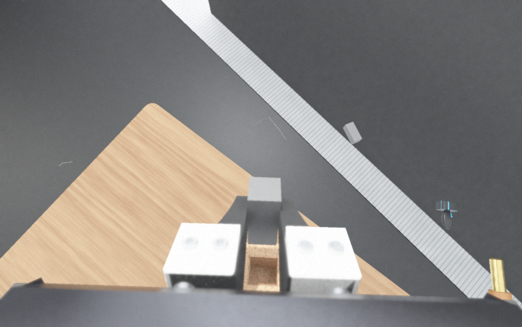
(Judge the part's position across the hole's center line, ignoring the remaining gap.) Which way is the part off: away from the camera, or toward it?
away
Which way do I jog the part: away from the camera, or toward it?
toward
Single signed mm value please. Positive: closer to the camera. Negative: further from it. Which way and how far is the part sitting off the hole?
-6.6
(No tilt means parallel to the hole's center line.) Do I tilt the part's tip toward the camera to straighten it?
No.
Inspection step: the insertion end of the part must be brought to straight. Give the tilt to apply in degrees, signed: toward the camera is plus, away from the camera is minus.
-4°
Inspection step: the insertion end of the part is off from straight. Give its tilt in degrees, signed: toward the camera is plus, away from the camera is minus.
4°
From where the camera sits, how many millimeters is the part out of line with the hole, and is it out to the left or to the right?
1.3 mm, to the left
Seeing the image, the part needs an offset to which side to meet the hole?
The right
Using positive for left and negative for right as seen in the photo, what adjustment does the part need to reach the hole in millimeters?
-1.3 mm
